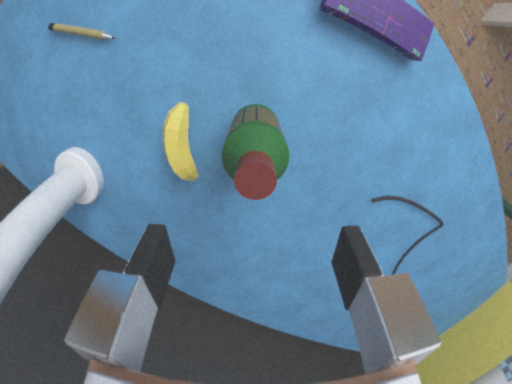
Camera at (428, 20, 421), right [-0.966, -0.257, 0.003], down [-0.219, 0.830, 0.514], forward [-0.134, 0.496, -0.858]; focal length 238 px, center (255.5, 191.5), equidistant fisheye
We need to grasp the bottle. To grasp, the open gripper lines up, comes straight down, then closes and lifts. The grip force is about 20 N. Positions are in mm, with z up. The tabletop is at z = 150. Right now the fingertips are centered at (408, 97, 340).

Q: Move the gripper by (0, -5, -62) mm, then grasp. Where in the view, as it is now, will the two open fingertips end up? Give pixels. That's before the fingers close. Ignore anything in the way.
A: (197, 176) and (314, 177)

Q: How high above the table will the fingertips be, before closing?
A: 128 mm

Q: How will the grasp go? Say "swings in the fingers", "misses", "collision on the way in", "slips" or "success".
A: success
